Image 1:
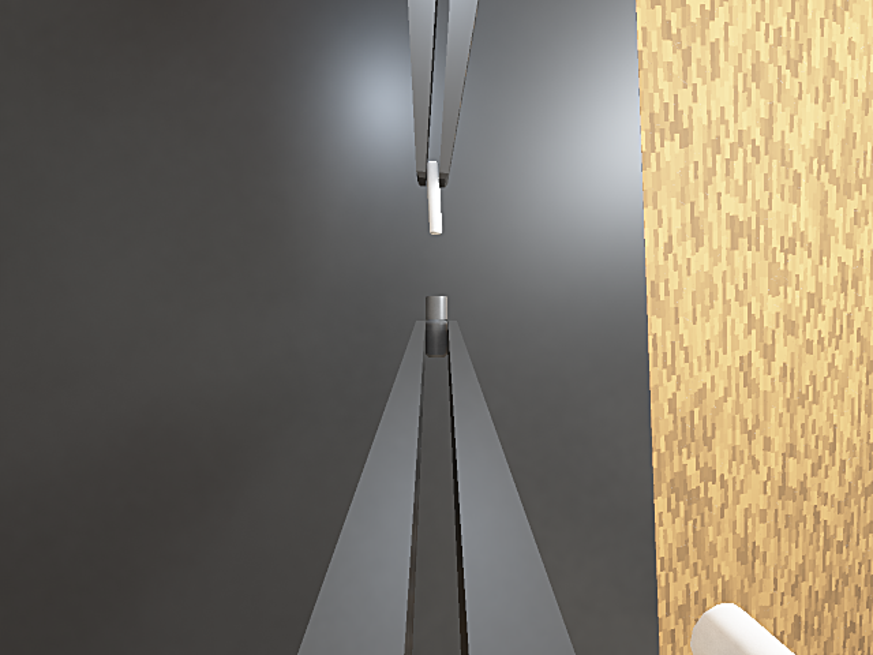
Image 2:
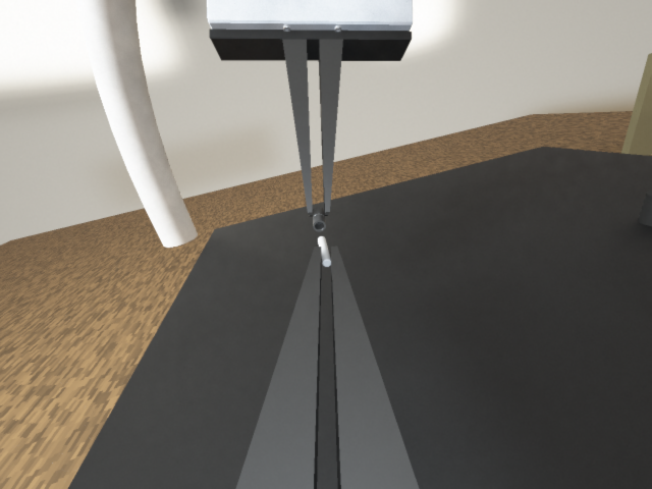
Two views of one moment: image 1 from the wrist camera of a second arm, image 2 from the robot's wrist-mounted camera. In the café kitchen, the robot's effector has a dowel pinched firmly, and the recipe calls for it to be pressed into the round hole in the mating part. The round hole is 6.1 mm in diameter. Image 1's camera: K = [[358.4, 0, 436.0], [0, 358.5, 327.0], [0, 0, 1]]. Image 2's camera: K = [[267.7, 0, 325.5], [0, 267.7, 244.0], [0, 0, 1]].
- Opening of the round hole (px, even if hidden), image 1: (436, 297)
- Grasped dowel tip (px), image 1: (436, 233)
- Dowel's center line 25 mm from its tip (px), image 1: (432, 168)
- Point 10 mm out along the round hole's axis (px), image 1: (436, 272)
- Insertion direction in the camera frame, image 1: [0.00, 1.00, -0.02]
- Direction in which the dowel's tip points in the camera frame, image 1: [0.06, 1.00, 0.05]
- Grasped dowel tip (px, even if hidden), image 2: (321, 239)
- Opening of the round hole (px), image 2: (319, 226)
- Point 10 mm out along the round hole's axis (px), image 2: (320, 233)
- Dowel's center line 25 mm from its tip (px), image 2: (326, 261)
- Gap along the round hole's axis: 24.2 mm
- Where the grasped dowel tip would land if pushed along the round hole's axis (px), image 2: (319, 220)
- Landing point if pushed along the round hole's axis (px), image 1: (436, 295)

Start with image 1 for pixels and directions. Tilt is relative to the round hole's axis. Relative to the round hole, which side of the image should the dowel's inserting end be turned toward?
Left

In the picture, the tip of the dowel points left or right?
right

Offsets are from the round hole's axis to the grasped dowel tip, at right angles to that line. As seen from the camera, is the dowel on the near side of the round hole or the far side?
near

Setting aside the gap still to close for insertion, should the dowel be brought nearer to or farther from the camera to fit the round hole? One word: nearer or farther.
farther

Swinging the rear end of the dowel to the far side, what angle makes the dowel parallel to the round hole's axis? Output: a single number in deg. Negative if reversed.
+5

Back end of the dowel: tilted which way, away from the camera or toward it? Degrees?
Toward the camera, 5°
